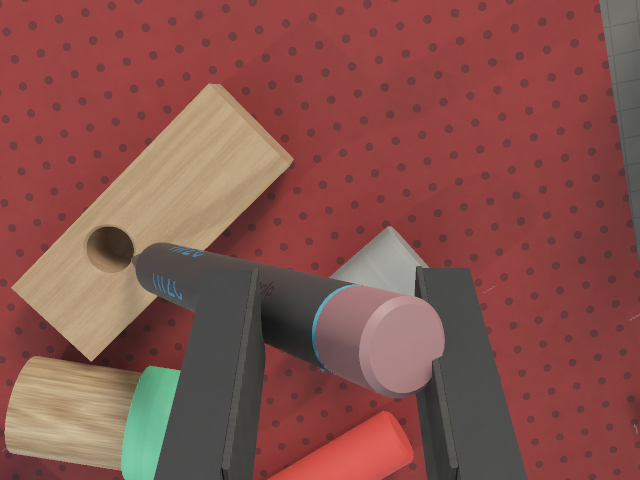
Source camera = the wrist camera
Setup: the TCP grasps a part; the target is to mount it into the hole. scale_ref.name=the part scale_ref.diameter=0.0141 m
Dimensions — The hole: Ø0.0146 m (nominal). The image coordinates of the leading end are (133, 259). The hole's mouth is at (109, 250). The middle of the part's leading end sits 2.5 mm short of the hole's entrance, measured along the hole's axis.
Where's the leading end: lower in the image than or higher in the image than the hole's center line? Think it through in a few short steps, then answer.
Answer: Leading end at (133, 259), hole at (109, 250)
Gap along the axis ≈ 2.5 mm
Pushed straight in, it lands at (135, 257)
Its miss has a component of 7.0 px toward the bottom of the picture
Scale that way ≈ 3.22 px/mm
Offset = 7.0 / 3.22 = 2.2 mm
=> Lower

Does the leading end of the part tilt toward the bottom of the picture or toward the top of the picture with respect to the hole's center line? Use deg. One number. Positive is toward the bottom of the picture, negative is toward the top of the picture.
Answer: 6

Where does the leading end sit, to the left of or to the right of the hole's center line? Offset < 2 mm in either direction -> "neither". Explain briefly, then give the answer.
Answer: Leading end at (133, 259), hole at (109, 250)
Gap along the axis ≈ 2.5 mm
Pushed straight in, it lands at (135, 257)
Its miss has a component of 25.6 px to the right
Scale that way ≈ 3.27 px/mm
Offset = 25.6 / 3.27 = 7.8 mm
=> Right

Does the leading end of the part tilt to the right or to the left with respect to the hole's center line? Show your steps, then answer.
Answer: Leading end at (133, 259)
50 mm back along its center line: (186, 276)
If it were straight, that would be at (76, 306)
The difference has a component of 103.0 px to the right
At about 4.16 px/mm, that's 103.0 / 4.16 = 24.8 mm
Its back end leans asin(24.8 / 50) = 30° that way, so its leading end points to the left
=> Left

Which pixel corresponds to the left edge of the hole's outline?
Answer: (85, 250)

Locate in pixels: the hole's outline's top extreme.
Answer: (107, 226)

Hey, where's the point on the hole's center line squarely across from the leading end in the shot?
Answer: (106, 252)
